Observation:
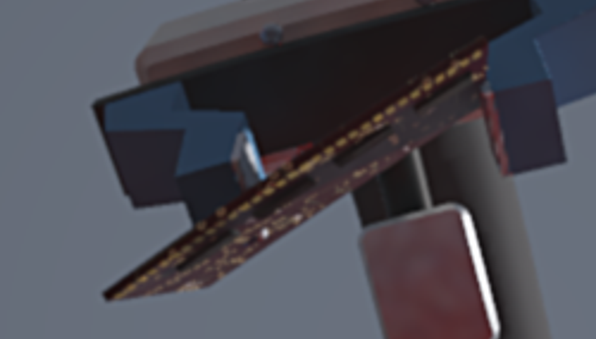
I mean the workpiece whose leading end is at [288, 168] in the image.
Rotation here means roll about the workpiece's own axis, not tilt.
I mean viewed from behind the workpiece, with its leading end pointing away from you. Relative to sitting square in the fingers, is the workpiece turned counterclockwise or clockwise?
clockwise

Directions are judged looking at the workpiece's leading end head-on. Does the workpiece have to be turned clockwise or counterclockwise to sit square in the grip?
clockwise

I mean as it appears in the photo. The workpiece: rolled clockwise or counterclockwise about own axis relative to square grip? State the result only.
counterclockwise
